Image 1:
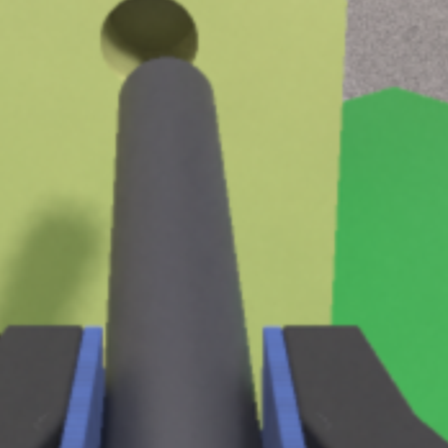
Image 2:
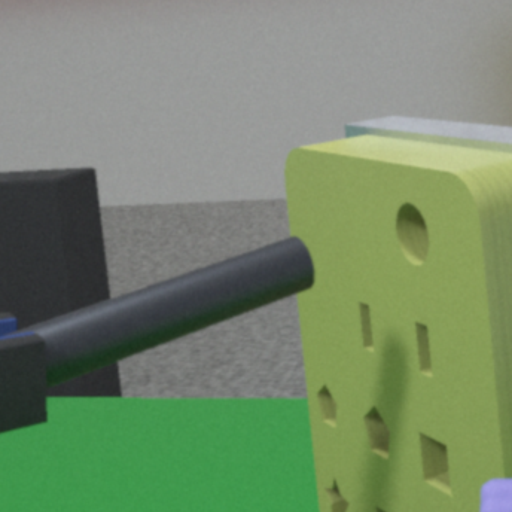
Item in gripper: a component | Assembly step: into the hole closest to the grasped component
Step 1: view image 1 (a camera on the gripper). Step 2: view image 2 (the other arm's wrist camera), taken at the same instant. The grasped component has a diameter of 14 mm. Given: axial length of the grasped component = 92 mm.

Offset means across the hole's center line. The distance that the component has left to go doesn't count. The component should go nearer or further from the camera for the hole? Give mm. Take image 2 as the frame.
Further, 3.5 mm.
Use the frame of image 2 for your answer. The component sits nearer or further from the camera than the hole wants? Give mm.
Nearer, 3.5 mm.
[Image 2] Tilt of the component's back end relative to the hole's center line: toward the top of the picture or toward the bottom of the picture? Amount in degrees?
Down, 6 degrees
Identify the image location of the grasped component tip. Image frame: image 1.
[166, 102]
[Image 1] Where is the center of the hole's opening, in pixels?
[149, 41]
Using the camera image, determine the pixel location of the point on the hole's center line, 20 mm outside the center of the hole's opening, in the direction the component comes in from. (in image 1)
[145, 74]
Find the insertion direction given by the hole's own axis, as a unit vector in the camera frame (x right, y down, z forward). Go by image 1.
[0.00, -0.34, 0.94]
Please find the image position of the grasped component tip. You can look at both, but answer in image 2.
[300, 262]
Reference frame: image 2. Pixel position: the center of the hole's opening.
[412, 233]
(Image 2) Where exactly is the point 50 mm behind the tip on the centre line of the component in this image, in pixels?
[108, 331]
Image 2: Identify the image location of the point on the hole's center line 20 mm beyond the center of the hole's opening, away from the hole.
[347, 249]
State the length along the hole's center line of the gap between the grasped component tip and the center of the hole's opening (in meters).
0.0353 m
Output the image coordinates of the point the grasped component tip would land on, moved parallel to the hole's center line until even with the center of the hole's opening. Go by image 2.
[418, 233]
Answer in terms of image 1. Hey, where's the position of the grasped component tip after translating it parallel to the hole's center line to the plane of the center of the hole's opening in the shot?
[169, 38]
